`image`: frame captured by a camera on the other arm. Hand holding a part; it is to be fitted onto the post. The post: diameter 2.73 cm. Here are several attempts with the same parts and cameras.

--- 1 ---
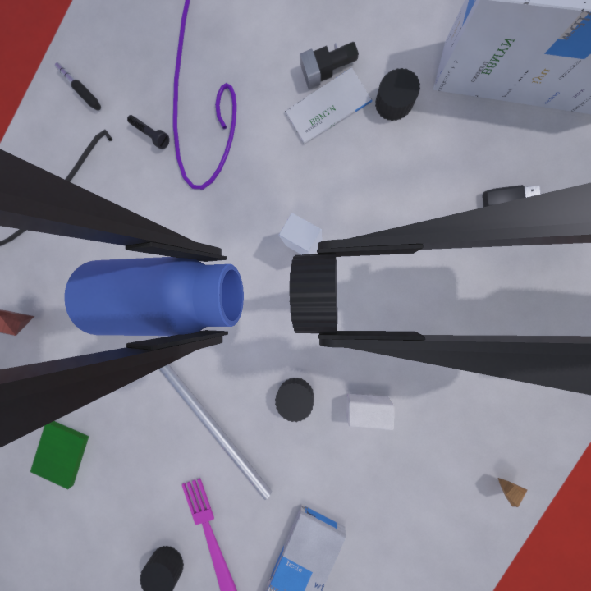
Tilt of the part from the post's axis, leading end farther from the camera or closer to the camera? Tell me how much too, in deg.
0.0°

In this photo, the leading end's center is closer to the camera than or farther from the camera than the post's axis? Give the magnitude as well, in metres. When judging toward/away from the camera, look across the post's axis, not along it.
0.000 m
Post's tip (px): [232, 295]
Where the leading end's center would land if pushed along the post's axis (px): [232, 295]
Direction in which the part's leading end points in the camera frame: [-0.98, 0.02, 0.18]

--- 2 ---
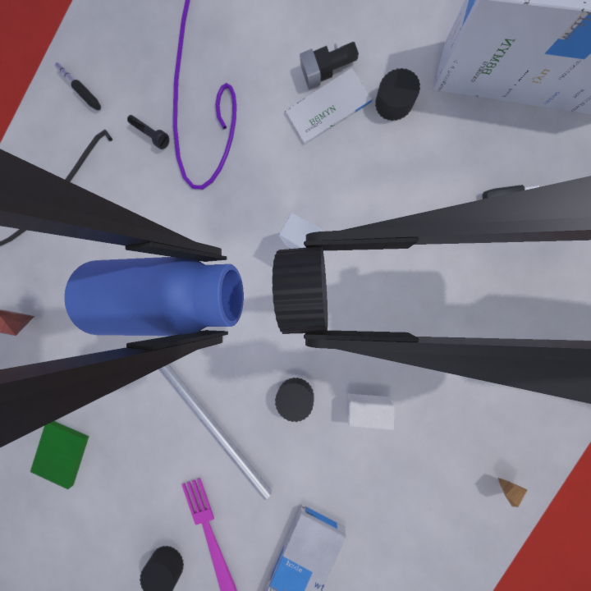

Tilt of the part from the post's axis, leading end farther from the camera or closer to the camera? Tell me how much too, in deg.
Closer, 0.7°

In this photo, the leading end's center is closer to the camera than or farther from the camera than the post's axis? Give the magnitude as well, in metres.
Closer, 0.009 m
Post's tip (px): [232, 295]
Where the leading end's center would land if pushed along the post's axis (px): [224, 293]
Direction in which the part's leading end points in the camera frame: [-0.98, 0.06, 0.17]

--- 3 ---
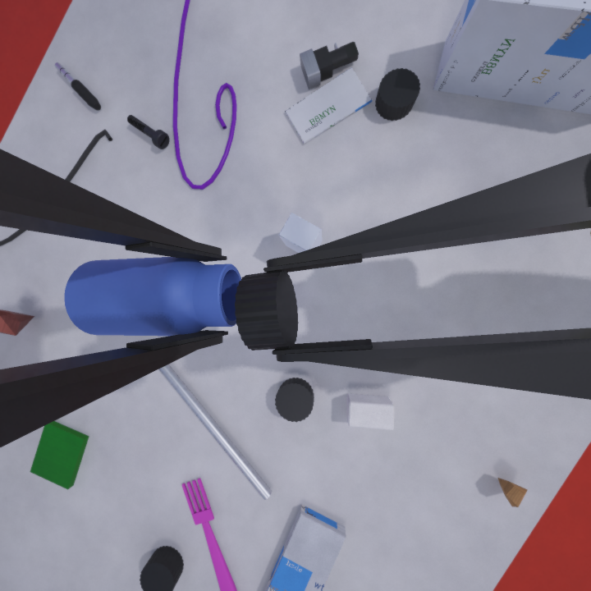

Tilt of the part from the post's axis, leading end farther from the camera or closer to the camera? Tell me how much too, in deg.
Farther, 3.9°

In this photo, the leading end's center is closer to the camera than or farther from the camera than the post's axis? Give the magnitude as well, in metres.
Farther, 0.001 m
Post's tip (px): [232, 295]
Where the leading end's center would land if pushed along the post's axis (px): [233, 312]
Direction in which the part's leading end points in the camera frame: [-0.96, 0.11, 0.25]

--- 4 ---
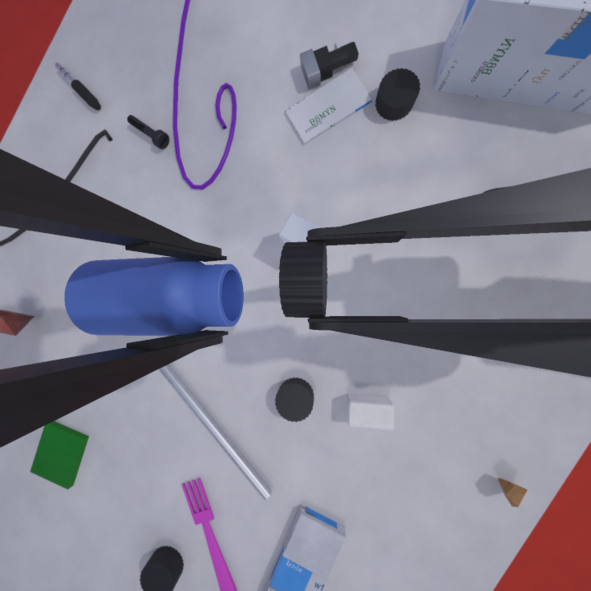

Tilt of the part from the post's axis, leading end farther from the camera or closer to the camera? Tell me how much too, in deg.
0.0°

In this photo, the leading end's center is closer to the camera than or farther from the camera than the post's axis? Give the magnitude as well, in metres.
Farther, 0.005 m
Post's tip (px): [232, 295]
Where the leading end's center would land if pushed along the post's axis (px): [236, 281]
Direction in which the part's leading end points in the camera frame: [-0.98, -0.01, 0.18]

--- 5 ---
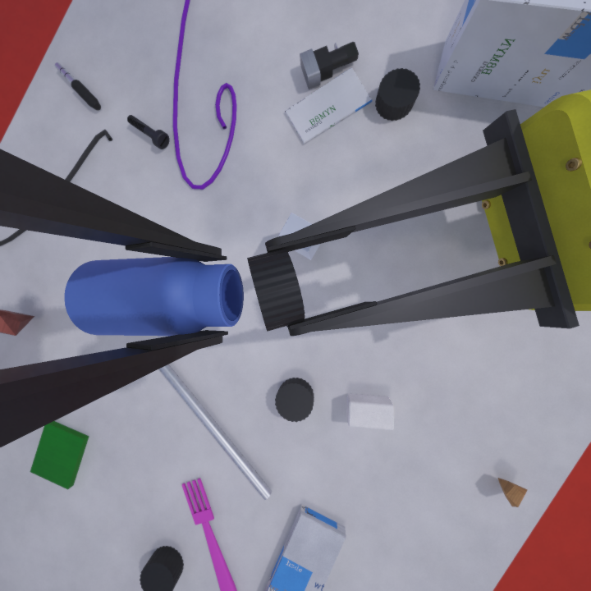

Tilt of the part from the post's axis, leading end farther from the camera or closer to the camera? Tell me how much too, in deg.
Closer, 17.0°

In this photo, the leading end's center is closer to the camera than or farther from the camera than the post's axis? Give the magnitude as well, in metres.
0.000 m
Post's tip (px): [232, 295]
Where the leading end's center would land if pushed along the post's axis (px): [232, 295]
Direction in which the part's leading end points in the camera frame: [-0.96, 0.26, -0.11]

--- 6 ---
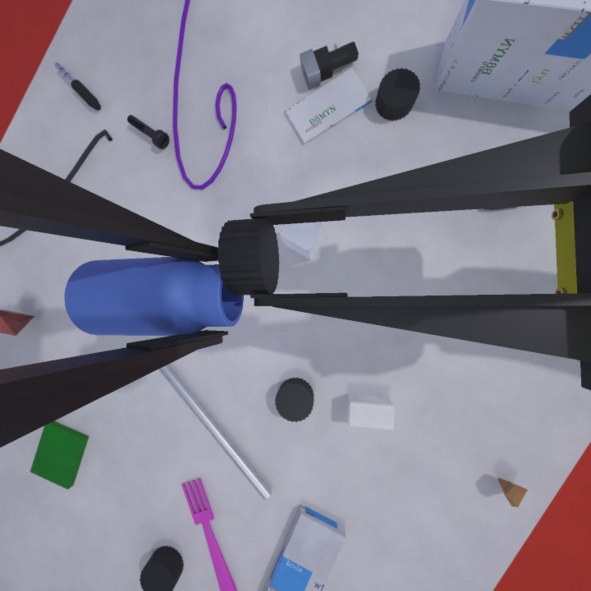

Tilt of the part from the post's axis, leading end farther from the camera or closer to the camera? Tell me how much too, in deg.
0.0°

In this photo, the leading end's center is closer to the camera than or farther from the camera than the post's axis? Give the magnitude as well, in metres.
Farther, 0.002 m
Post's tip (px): [232, 295]
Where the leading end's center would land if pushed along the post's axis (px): [232, 258]
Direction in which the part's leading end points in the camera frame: [-0.98, 0.02, 0.18]

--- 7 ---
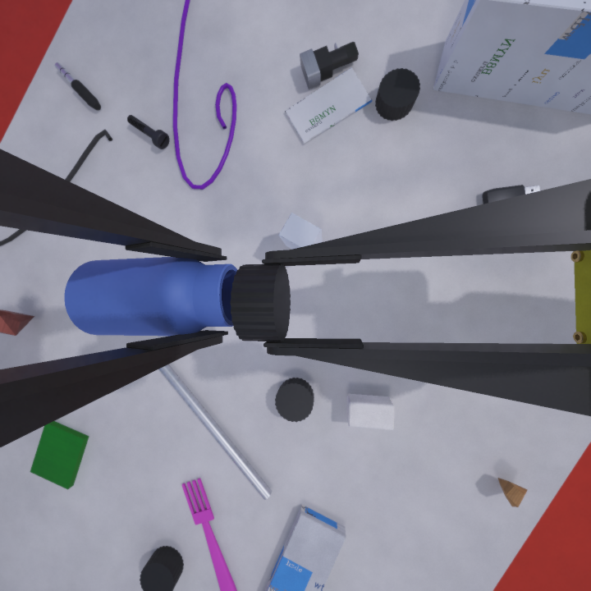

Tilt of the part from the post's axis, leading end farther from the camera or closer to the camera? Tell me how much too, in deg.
0.0°

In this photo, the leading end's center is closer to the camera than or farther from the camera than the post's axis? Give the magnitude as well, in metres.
Closer, 0.001 m
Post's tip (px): [232, 295]
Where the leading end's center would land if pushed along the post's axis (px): [232, 302]
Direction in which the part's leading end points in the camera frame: [-0.98, 0.00, 0.18]
